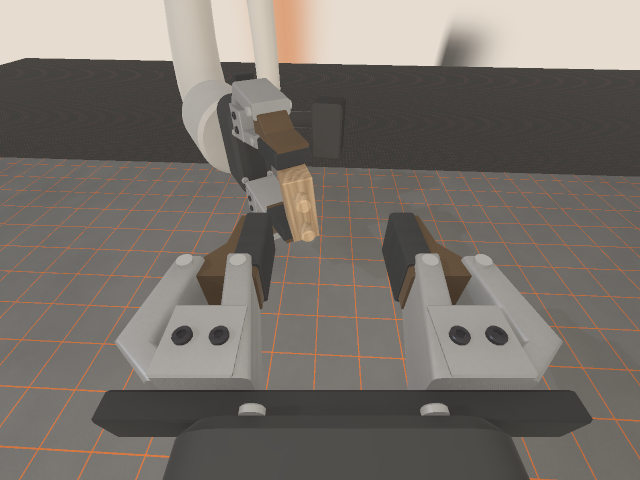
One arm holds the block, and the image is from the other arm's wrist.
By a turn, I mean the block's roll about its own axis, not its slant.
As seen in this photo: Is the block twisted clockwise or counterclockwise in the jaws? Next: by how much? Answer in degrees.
6° counterclockwise

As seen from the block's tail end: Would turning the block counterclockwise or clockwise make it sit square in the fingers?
counterclockwise
